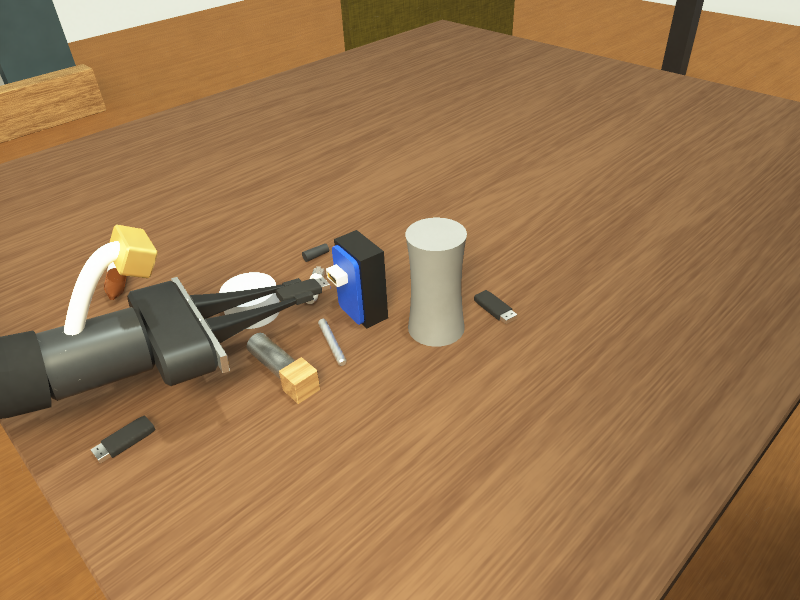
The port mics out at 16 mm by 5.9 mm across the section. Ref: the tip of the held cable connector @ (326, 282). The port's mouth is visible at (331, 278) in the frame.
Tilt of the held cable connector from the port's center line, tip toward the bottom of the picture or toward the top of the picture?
down
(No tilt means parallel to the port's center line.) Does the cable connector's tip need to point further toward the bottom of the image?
No
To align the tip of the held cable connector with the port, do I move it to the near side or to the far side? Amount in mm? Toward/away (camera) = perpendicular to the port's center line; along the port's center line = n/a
Unclear from this view: probably between 0 mm and 12 mm to the far side. I'd look again from closer, or from another side.
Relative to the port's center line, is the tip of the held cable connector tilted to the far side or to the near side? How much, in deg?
far side, 2°
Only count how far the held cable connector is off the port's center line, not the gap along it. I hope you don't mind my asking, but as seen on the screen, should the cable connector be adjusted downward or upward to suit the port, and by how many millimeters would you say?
Upward, 2 mm
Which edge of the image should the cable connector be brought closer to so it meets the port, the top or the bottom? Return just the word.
top
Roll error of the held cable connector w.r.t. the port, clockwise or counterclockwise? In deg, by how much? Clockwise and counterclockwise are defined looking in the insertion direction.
Unclear from this view: somewhere between 24° clockwise and 5° counterclockwise. I'd look again from closer, or from another side.
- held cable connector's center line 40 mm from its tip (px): (288, 294)
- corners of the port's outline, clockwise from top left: (327, 271), (335, 279), (336, 284), (328, 276)
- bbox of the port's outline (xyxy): [327, 271, 336, 284]
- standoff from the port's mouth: 8 mm
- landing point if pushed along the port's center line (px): (333, 279)
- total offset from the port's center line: 3 mm
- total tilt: 6°
